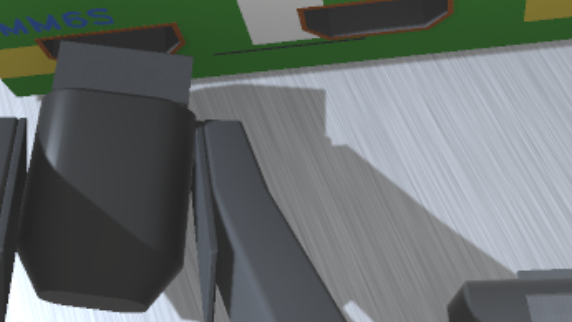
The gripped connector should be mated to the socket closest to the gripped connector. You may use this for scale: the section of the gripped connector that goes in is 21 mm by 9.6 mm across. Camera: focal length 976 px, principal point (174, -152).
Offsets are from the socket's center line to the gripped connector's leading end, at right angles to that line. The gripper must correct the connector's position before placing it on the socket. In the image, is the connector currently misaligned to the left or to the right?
To the right
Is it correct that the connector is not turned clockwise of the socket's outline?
No
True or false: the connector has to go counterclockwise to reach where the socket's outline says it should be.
True.
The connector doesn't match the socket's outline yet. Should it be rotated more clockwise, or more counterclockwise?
It should be rotated more counterclockwise.
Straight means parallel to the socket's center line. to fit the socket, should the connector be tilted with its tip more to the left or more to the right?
left
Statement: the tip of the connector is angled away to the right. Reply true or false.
true
